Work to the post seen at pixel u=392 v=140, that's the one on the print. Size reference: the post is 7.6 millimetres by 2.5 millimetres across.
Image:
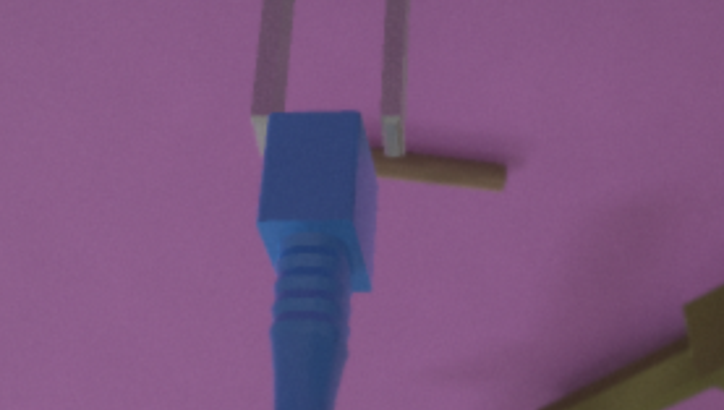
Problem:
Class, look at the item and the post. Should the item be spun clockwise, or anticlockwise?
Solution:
clockwise

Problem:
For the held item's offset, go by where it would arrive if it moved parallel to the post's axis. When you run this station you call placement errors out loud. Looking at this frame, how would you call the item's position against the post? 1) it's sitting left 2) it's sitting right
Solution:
1

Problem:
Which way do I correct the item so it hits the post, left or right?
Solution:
right
